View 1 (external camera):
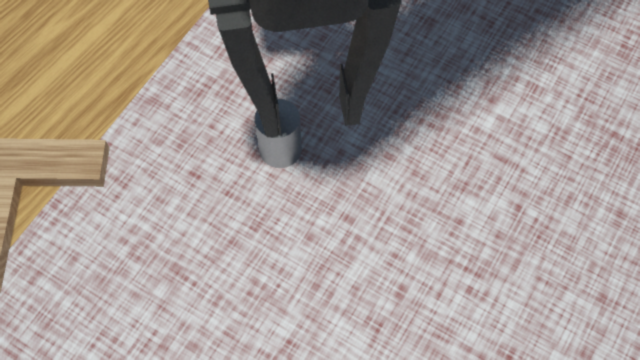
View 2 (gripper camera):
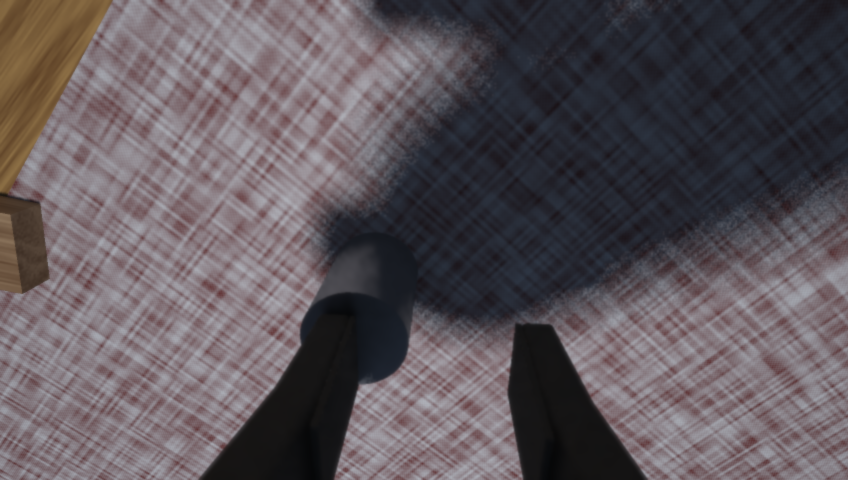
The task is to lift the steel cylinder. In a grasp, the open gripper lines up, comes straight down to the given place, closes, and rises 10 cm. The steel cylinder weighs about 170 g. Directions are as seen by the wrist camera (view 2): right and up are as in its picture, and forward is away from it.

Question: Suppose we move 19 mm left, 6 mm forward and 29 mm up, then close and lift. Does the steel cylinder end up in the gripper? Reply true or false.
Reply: false
